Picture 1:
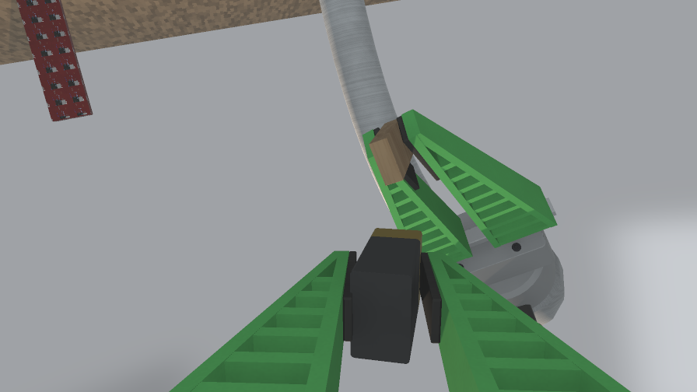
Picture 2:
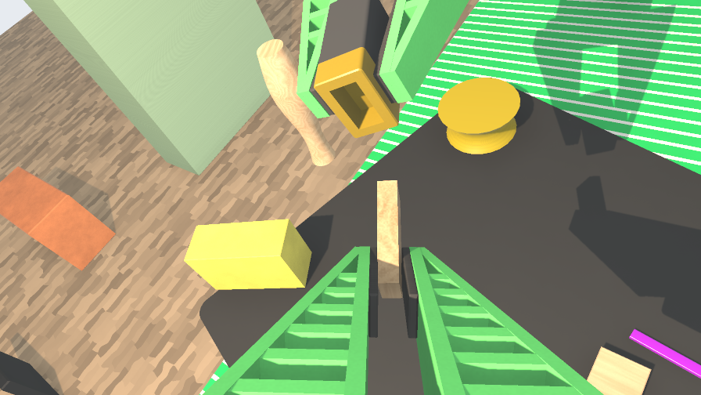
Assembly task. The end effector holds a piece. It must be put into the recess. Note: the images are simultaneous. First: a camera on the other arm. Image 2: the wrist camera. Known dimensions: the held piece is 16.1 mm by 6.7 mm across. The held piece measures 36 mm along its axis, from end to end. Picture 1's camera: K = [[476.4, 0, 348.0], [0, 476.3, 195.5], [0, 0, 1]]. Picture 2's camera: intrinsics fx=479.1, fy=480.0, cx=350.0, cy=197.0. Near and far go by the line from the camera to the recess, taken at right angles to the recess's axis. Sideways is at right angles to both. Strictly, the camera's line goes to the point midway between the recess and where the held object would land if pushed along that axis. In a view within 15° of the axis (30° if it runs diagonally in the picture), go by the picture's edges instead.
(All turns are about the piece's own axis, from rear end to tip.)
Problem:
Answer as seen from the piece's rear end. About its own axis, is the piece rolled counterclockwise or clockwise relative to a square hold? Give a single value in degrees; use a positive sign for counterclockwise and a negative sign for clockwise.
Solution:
7
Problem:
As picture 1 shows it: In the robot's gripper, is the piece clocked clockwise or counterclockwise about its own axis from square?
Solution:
Clockwise
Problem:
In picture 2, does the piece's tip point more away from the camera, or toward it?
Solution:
Away
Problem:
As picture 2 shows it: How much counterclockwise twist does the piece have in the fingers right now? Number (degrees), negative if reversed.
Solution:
7
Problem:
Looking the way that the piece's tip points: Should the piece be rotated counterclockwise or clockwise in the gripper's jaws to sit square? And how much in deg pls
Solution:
Clockwise, 7°
